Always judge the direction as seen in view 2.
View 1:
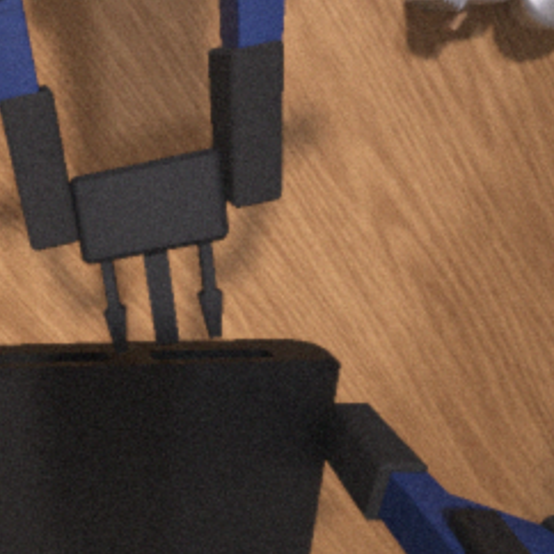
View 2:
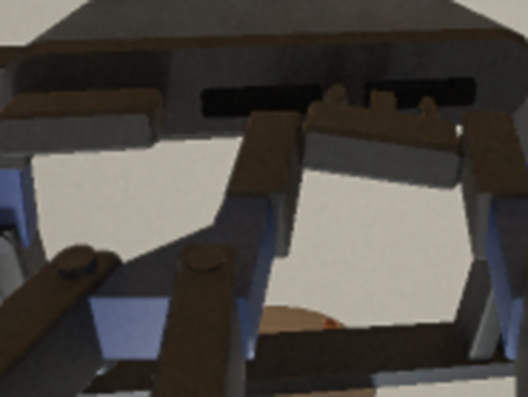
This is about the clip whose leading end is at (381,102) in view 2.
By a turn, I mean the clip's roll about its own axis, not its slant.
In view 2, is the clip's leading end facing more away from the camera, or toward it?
Away
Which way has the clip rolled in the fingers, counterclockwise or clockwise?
Clockwise
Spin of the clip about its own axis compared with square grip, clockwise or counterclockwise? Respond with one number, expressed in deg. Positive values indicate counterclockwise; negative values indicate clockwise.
-8.5
